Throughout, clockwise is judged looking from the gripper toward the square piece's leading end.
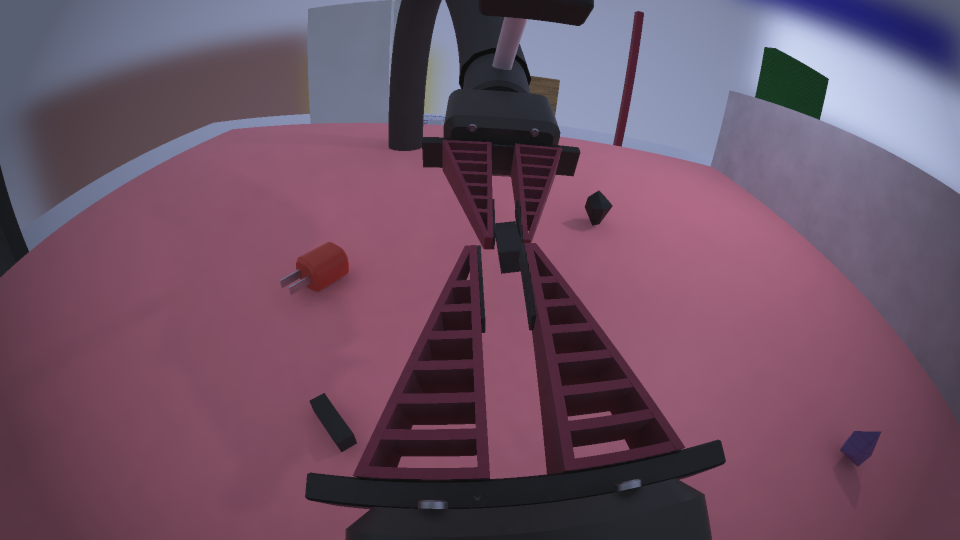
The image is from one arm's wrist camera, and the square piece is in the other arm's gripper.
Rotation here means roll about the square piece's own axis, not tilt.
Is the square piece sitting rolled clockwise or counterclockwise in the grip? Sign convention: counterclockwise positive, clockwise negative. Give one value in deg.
-10
